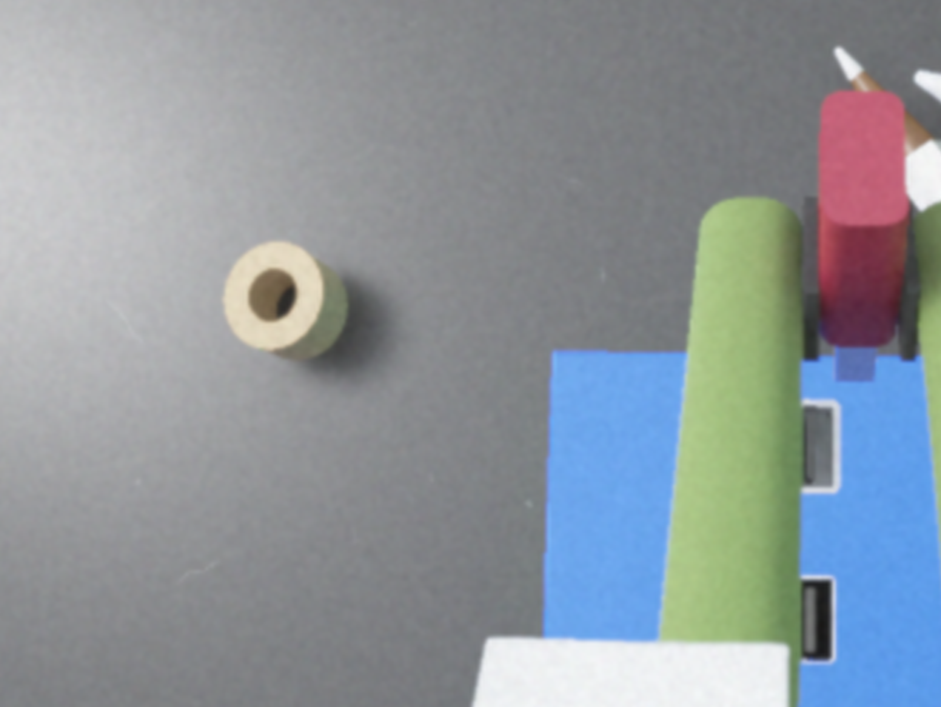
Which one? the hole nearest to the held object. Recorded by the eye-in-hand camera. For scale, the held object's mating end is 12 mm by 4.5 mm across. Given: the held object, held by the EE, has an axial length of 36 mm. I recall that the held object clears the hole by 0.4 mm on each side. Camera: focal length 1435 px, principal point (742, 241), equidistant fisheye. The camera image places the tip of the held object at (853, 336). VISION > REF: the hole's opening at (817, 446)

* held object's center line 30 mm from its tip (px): (862, 190)
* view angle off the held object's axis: 28°
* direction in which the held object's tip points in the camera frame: [0.04, 0.53, 0.85]
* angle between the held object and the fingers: 67°
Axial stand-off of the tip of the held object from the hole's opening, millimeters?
Can't tell exactly from nearly end-on: about 51 to 74 mm. A look from the side would help.
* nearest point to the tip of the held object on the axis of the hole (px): (845, 395)
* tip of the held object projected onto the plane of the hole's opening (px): (823, 402)
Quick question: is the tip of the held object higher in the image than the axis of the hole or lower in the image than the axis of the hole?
higher
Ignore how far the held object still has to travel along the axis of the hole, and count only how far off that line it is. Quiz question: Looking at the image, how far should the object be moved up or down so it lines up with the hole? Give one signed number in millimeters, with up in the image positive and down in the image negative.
-7 mm
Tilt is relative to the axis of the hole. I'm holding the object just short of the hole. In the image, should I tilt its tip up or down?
Up
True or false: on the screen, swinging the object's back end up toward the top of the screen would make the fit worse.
True
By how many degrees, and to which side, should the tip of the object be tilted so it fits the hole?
3° to the left
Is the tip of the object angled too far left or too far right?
Too far right
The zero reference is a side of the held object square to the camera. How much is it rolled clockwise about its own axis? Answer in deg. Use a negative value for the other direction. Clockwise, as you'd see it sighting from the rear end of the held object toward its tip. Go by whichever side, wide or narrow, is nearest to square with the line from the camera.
-4
